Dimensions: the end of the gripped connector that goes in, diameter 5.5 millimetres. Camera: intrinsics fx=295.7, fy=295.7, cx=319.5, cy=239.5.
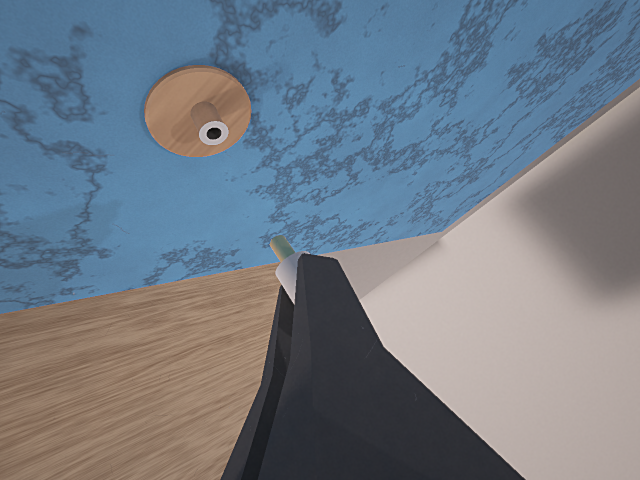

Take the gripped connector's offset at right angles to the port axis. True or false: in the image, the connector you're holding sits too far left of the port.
False
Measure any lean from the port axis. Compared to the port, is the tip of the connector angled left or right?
Left.
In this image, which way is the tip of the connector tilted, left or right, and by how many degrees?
Left, 6 degrees
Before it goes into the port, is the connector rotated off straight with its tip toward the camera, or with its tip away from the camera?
It's rotated with its tip away from the camera.
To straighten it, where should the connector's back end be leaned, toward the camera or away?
It should be leaned away from the camera.
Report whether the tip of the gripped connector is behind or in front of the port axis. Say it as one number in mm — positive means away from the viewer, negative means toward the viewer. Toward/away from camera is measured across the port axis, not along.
0
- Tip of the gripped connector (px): (276, 239)
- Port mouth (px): (214, 133)
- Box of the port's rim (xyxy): [206, 127, 221, 139]
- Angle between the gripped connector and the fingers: 28°
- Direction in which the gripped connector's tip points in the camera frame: [-0.54, -0.70, 0.47]
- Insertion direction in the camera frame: [-0.47, -0.81, 0.37]
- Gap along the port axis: 52 mm
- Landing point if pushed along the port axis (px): (221, 131)
